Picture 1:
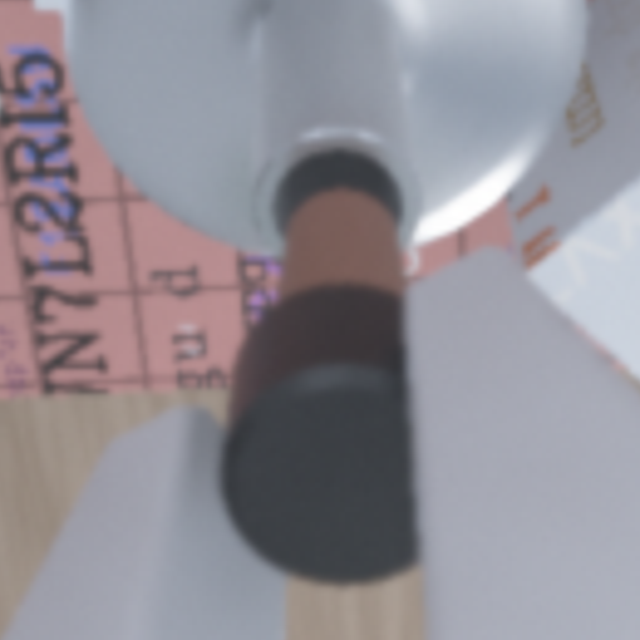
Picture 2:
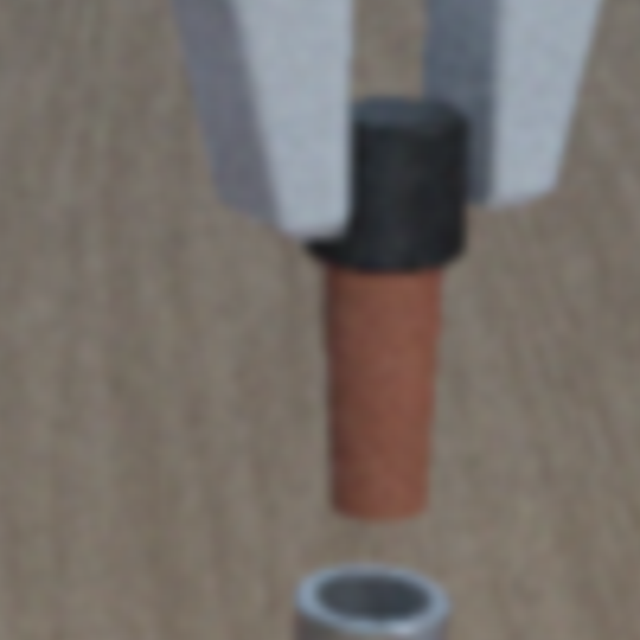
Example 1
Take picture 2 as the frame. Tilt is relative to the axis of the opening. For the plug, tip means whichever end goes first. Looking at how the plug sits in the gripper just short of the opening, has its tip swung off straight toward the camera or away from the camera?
Its tip has swung 6° toward the camera.
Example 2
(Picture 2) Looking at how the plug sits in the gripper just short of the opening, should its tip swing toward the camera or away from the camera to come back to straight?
Its tip should swing 6° away from the camera.
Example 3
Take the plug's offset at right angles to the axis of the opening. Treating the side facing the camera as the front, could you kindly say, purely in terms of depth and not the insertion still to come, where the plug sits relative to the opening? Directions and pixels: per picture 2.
Behind it
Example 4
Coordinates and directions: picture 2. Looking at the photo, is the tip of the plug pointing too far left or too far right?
It's pointing too far right.
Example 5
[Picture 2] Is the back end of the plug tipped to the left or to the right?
left
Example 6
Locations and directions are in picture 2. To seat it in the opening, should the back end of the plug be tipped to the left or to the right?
right
